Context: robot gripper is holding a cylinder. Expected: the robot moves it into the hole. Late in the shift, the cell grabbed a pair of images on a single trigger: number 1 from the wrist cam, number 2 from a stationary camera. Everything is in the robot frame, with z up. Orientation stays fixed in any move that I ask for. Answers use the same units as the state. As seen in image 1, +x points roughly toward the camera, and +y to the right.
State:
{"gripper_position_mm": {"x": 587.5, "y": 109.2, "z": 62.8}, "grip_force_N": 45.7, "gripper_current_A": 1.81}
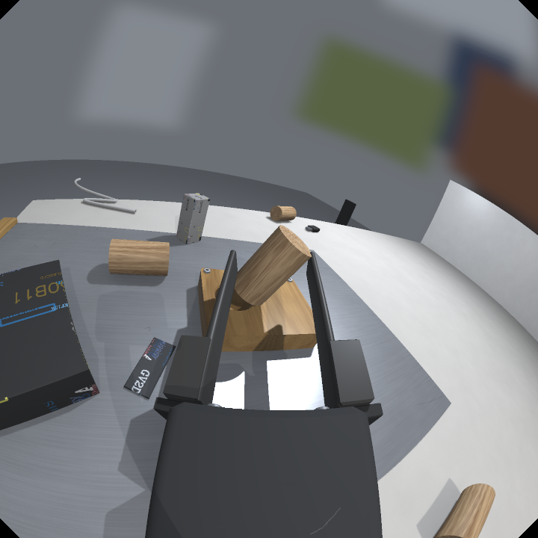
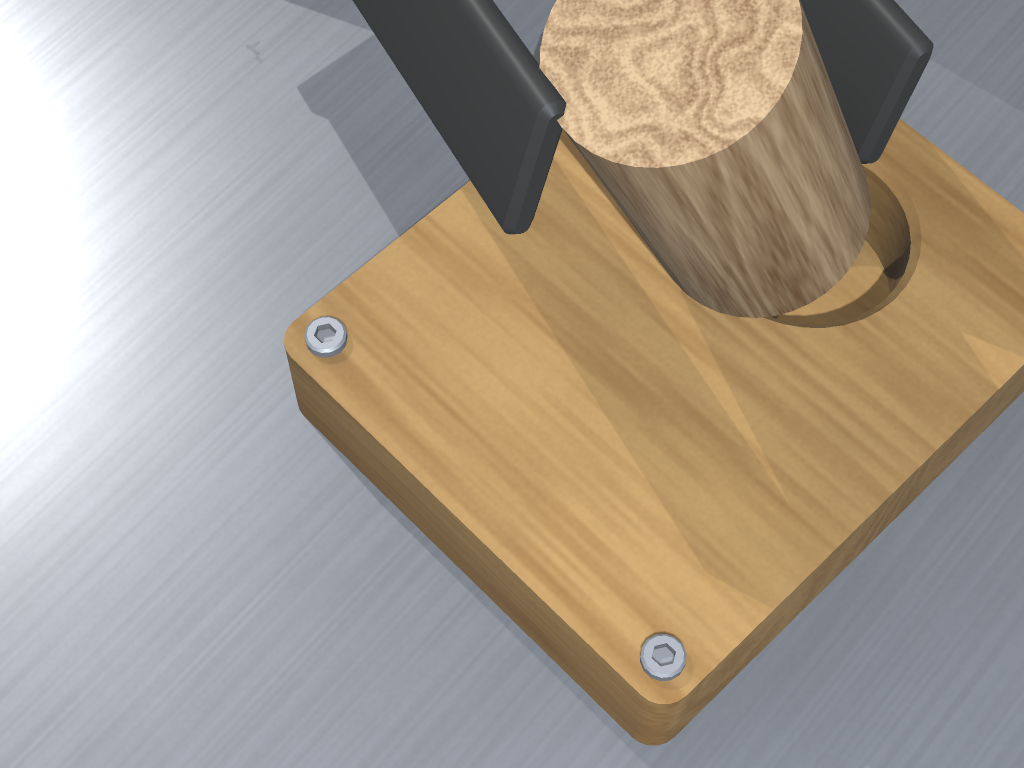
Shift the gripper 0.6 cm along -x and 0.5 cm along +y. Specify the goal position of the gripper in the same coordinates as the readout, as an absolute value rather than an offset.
{"x": 581.5, "y": 114.2, "z": 62.8}
